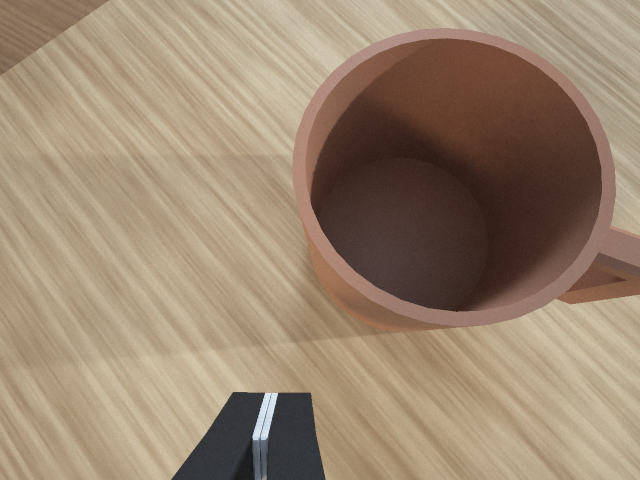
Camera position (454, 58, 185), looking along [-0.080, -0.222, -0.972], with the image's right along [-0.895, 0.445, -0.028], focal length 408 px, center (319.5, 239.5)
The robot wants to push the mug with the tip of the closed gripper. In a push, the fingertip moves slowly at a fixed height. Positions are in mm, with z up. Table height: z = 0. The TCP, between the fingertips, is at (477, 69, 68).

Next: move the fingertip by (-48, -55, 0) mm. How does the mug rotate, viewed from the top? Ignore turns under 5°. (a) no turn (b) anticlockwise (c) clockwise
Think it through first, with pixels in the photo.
The push goes from (272, 412) to (338, 167).
In the photo, it goes mostly up.
The center of mass is at (429, 222). Projected to the push's height, it's at (454, 191).
The push's line passes left of the center of mass.
Pushing up, left of the center of mass, turns it clockwise.
Answer: c

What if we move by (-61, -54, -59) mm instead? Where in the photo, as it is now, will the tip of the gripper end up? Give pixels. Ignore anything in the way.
(362, 211)

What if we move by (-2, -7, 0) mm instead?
(267, 383)
